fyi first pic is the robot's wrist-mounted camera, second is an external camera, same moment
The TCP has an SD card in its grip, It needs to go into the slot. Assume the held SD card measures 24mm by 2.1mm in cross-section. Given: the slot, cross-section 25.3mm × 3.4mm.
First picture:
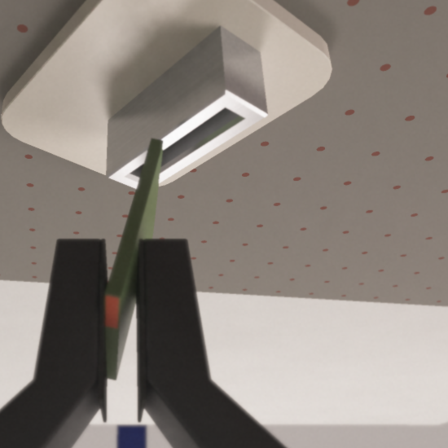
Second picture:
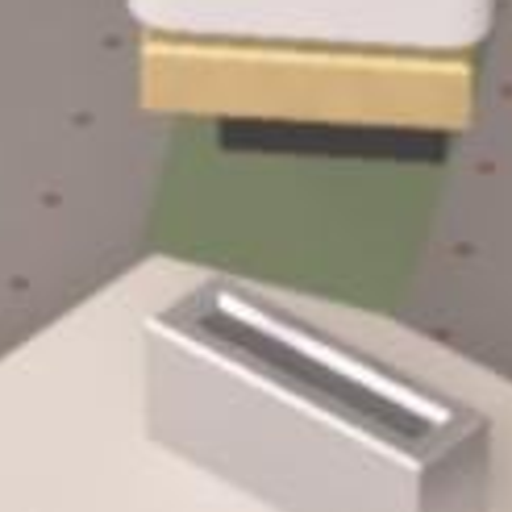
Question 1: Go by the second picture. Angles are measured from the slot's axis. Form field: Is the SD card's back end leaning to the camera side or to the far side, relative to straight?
The back end leans 11.3° to the far side.
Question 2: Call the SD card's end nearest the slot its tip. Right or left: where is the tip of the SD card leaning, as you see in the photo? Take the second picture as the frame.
left
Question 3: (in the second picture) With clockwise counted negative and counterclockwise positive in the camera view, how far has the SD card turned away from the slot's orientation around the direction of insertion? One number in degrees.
+36.8°
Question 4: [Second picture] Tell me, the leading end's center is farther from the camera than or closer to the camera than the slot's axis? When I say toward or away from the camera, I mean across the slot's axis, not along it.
Farther
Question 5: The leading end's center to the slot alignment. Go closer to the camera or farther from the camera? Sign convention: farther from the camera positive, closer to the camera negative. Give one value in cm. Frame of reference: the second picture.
-0.5
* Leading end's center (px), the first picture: (152, 190)
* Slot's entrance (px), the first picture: (179, 150)
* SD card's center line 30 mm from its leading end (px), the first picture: (114, 331)
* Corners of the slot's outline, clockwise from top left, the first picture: (128, 176), (225, 110), (239, 118), (142, 182)
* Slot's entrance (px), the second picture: (316, 366)
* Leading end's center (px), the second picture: (269, 281)
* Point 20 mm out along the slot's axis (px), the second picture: (317, 186)
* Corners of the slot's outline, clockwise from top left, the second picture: (195, 317), (220, 300), (439, 415), (414, 434)
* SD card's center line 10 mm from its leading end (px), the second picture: (300, 183)
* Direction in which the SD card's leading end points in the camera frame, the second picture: [-0.32, 0.86, 0.40]
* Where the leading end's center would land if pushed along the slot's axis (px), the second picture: (269, 331)
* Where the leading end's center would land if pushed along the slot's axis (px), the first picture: (152, 163)
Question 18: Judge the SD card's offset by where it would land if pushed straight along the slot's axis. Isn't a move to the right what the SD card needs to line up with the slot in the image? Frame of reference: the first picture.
Yes
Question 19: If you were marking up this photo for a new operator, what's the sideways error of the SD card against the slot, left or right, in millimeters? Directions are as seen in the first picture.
Left, 5 mm
